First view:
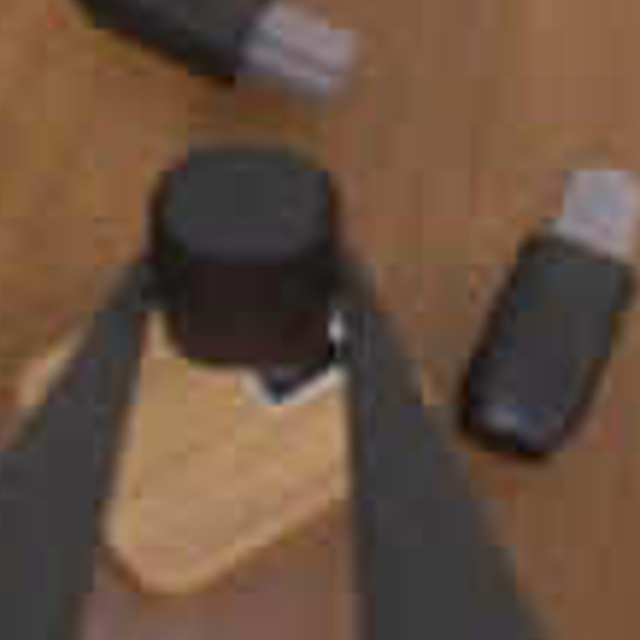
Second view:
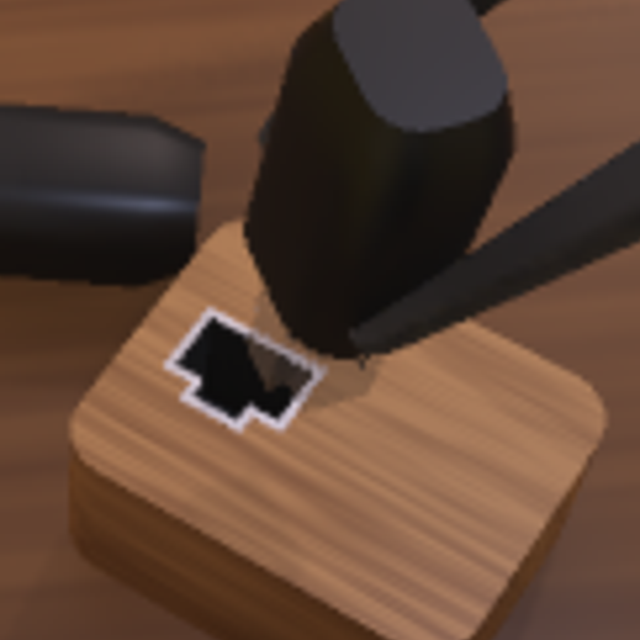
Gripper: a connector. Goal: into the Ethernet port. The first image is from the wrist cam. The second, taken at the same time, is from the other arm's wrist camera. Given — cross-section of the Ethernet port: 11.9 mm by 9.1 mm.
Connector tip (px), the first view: [249, 348]
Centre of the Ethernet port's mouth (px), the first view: [299, 361]
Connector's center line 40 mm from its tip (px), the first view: [245, 221]
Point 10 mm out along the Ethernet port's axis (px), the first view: [308, 335]
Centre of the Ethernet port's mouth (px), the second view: [244, 368]
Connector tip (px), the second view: [310, 352]
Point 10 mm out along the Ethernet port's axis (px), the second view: [252, 310]
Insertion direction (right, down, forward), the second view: [0.04, 0.48, 0.87]
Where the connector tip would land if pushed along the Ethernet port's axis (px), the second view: [298, 418]
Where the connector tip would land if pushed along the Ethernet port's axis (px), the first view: [241, 378]
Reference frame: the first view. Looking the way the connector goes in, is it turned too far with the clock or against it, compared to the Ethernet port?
With it
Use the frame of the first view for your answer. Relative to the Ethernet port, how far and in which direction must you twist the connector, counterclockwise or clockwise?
Twist it 36° counterclockwise.
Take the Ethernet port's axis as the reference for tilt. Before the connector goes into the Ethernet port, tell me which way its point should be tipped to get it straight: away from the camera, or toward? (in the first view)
Toward
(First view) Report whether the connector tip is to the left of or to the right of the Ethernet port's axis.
Left
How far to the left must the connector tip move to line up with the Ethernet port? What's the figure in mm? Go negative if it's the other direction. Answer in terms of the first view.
-6
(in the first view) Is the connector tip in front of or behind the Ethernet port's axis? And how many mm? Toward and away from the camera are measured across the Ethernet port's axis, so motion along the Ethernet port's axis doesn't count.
In front, 4 mm
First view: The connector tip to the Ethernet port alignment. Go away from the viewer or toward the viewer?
Away
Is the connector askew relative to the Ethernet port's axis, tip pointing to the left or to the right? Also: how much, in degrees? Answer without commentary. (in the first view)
Right, 4 degrees
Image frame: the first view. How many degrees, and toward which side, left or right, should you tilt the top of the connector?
4 degrees, right
